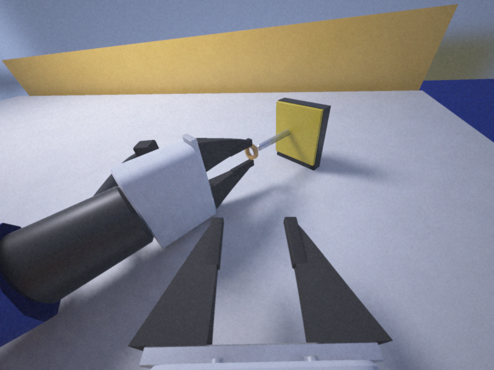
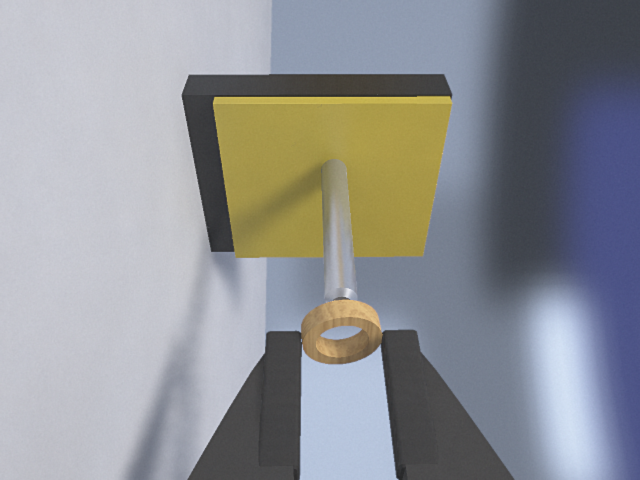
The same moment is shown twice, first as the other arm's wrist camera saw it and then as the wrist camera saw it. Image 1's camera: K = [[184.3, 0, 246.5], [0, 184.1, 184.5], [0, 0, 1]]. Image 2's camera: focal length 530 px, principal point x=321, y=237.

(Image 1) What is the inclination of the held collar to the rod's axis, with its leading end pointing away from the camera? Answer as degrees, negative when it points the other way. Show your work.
If it were straight, the held collar would be seen about 55° from end-on
It's seen about 51° from end-on
Its rear end leans 55 - 51 = 4° nearer to the camera, so its leading end points further from the camera
Final answer: +4
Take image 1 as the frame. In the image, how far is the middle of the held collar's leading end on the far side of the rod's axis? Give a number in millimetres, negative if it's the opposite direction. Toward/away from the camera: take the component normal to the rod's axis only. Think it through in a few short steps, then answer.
Image 1: leading end at x=253, y=151, rod at x=257, y=148
Image 2: leading end at x=339, y=324, rod at x=341, y=303
Let g be the gap along the axis, d the offset away from image 1's camera, and s the offset downward in image 1
s ≈ 0.1 mm
In image 1 it looks 6.5 mm out along the axis: 0.8 g + 0.59 d = 6.5
In image 2 it looks 5.0 mm out along the axis: 0.77 g - 0.54 d + 0.35 s = 5.0
Solving: g = 7.3 mm, d = 1.2 mm
Final answer: +1.2
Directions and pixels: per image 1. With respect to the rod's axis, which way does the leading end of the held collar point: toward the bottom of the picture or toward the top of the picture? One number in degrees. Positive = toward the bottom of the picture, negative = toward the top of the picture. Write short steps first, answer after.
Leading end at x=253, y=151
10 mm back along its center line: x=247, y=153
If it were straight, that would be at x=247, y=154
The difference has a component of 0.5 px toward the top of the picture
At about 0.83 px/mm, that's 0.5 / 0.83 = 0.6 mm
Its rear end leans asin(0.6 / 10) = 3° that way, so its leading end points toward the bottom of the picture
Final answer: +3
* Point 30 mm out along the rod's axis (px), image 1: x=239, y=158
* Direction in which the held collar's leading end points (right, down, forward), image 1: [0.74, -0.42, 0.53]
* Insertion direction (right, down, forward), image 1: [0.74, -0.48, 0.47]
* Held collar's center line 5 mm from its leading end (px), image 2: x=342, y=340
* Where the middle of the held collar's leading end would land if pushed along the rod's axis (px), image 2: x=338, y=301
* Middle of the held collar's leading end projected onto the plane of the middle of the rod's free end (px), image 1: x=257, y=148
